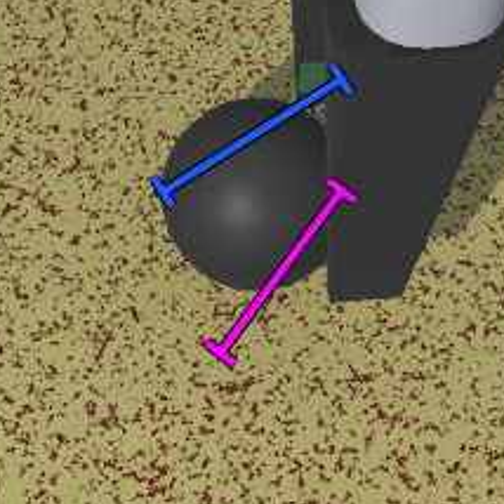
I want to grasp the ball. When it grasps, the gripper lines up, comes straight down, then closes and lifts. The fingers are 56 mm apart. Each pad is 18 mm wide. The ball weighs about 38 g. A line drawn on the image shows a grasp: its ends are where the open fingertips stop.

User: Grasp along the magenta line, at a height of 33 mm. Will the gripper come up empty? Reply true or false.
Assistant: true
